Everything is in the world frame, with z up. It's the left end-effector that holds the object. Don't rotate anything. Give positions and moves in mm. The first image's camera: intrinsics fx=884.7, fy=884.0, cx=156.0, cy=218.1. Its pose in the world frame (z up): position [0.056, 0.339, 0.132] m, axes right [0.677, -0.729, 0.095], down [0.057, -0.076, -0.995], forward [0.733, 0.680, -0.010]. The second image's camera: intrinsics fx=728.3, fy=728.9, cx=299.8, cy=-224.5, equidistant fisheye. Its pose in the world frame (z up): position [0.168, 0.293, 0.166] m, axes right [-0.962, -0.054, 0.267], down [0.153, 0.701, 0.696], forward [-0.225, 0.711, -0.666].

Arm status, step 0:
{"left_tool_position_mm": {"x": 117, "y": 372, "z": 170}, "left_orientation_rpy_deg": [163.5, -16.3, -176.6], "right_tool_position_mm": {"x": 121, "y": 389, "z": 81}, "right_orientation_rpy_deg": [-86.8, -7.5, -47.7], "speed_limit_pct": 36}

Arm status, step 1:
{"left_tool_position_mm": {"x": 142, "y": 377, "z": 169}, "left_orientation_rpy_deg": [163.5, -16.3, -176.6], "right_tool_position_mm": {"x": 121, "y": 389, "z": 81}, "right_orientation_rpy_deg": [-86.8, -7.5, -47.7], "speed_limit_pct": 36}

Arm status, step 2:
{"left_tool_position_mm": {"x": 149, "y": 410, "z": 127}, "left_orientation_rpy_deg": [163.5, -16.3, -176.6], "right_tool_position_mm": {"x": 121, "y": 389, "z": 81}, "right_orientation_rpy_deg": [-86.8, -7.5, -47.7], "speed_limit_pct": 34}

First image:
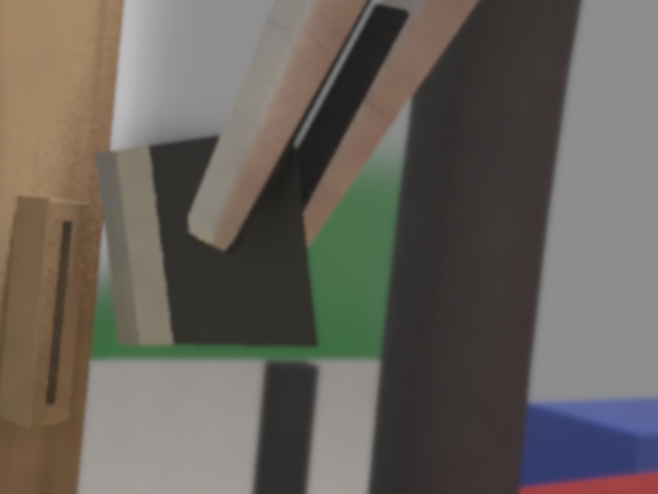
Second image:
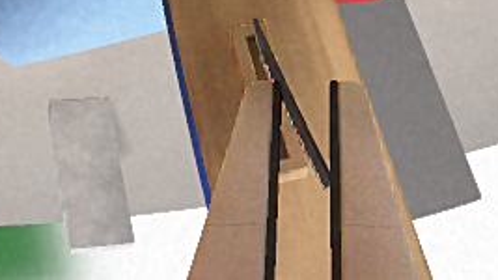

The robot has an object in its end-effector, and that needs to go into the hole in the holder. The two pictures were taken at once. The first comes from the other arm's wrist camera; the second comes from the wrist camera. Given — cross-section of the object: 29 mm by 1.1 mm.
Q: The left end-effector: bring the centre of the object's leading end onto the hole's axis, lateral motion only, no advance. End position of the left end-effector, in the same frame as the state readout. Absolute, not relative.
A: {"x": 152, "y": 410, "z": 115}

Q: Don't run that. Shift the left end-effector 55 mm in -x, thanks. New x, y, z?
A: {"x": 94, "y": 410, "z": 127}

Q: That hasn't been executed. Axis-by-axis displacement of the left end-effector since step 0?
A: {"x": 32, "y": 38, "z": -43}

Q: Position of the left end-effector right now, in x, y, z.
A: {"x": 149, "y": 410, "z": 127}
